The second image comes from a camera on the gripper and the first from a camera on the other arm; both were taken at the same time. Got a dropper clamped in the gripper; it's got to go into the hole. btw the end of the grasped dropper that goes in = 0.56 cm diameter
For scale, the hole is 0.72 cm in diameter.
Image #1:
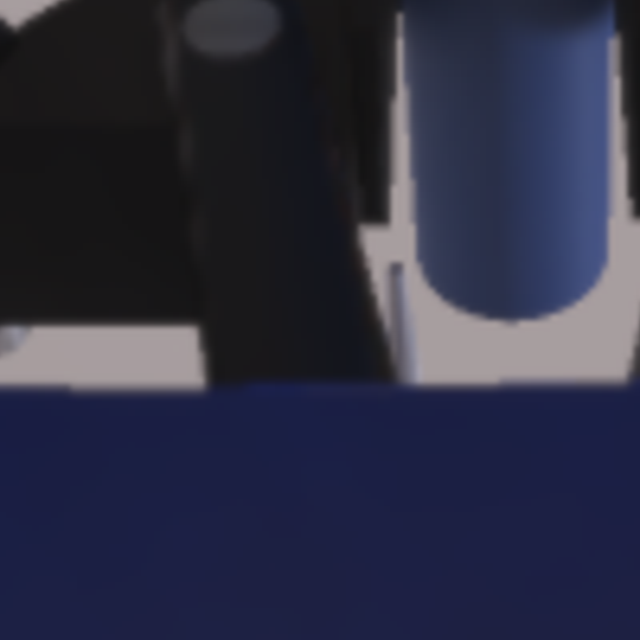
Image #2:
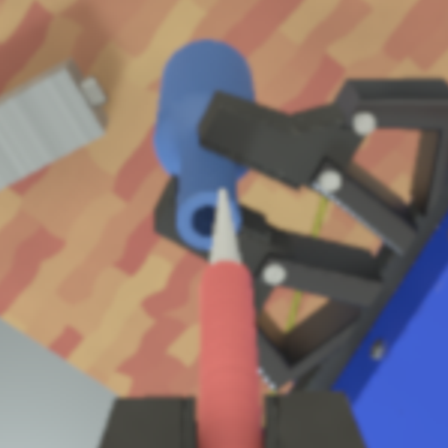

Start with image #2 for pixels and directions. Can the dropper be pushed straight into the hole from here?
No. Move the dropper 3 mm left and 7 mm to the far side. Then slide it straight in.

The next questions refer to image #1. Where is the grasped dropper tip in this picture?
(395, 268)

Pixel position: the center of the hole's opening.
(512, 253)

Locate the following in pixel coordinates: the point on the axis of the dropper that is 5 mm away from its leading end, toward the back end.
(399, 317)

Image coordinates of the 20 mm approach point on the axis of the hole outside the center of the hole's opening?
(517, 438)

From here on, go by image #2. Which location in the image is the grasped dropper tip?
(222, 191)

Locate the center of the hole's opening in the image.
(208, 221)

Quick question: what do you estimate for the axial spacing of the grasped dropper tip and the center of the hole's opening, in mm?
2

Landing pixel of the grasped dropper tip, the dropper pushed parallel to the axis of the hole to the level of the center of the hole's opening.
(222, 187)

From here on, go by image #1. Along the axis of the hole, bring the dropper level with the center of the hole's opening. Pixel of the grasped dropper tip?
(394, 247)
